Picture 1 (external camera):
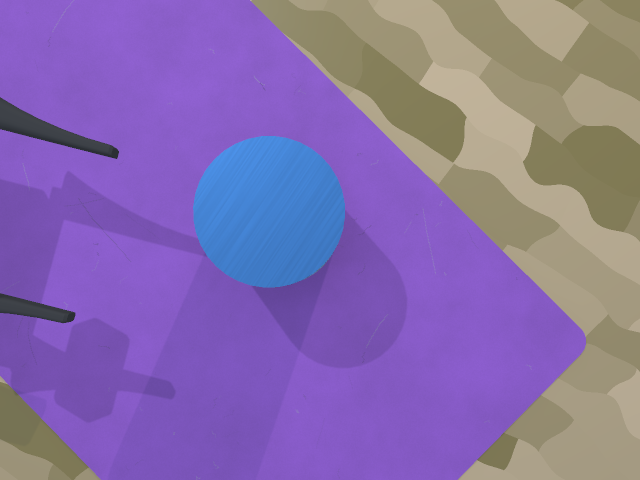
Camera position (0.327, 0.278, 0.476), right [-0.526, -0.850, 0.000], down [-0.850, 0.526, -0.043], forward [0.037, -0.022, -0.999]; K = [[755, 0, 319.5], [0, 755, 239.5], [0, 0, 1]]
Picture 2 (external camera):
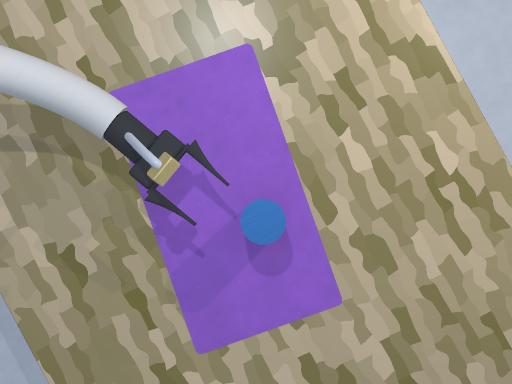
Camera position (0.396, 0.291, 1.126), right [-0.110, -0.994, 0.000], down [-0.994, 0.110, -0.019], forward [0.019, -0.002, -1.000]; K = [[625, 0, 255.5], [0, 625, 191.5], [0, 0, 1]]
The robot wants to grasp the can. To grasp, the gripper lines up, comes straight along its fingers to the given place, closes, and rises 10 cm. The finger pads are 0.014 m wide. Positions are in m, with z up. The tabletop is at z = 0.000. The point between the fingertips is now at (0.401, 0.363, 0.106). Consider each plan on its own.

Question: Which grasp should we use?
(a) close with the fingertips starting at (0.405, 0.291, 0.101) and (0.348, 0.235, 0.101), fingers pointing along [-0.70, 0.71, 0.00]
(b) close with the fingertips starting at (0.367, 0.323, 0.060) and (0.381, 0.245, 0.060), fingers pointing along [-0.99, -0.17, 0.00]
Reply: (b)

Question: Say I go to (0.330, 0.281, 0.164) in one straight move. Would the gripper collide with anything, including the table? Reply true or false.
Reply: false

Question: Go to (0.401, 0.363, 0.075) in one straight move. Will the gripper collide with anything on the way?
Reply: No

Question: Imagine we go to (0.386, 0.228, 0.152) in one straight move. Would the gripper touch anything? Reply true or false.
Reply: false
